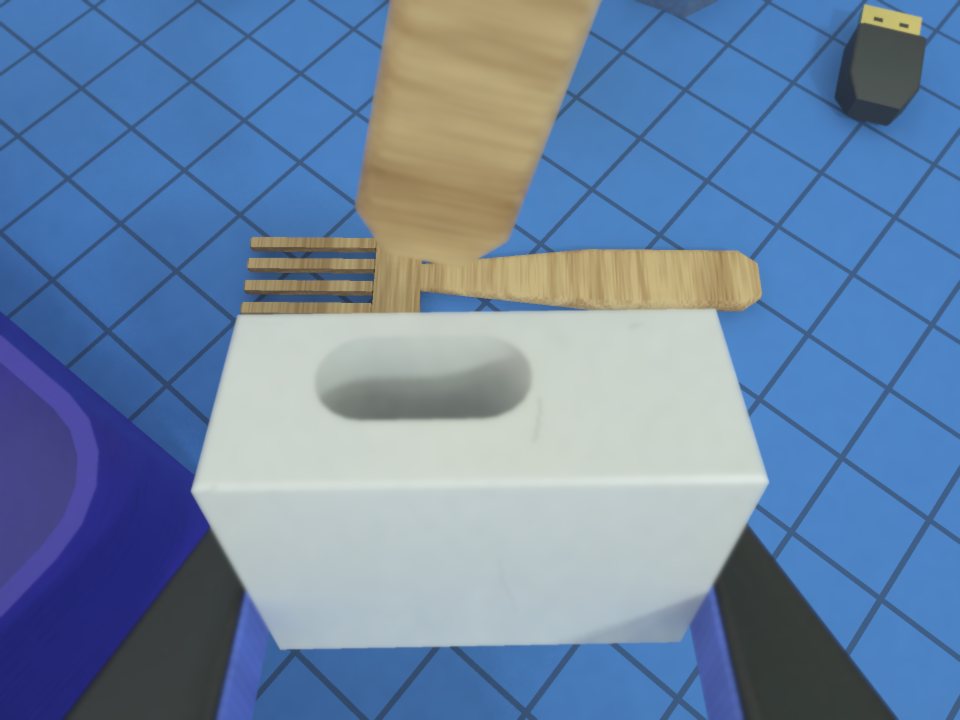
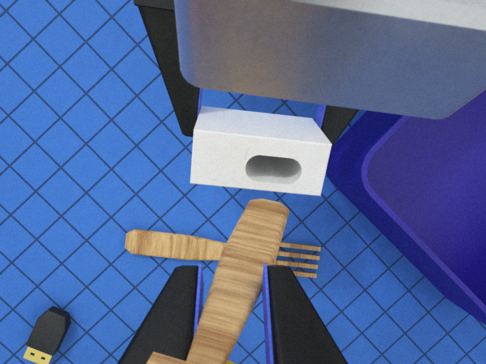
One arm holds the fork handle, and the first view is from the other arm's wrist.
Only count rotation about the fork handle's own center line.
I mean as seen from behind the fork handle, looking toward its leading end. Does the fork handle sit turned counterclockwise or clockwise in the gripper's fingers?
clockwise

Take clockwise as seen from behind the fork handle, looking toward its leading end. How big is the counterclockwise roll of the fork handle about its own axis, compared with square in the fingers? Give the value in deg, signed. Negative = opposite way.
-7

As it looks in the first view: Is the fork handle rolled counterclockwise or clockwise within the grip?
clockwise
